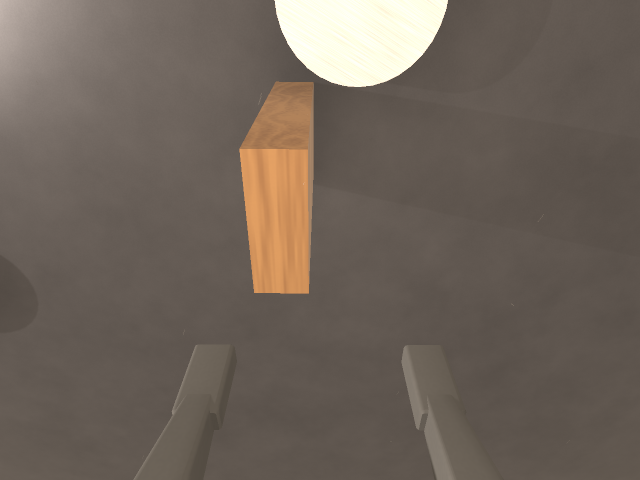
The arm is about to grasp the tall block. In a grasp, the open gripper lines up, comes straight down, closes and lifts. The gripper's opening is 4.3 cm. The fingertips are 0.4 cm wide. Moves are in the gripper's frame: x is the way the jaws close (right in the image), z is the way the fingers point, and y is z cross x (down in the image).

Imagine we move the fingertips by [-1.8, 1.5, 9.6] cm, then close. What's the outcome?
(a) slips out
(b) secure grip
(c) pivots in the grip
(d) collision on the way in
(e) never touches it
b

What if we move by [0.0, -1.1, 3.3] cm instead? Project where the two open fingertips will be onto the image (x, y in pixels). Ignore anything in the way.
[251, 248] and [387, 248]

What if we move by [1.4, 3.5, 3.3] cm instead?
[298, 350] and [412, 350]

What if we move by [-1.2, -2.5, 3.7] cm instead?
[211, 201] and [351, 201]

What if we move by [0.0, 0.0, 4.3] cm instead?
[258, 258] and [380, 258]
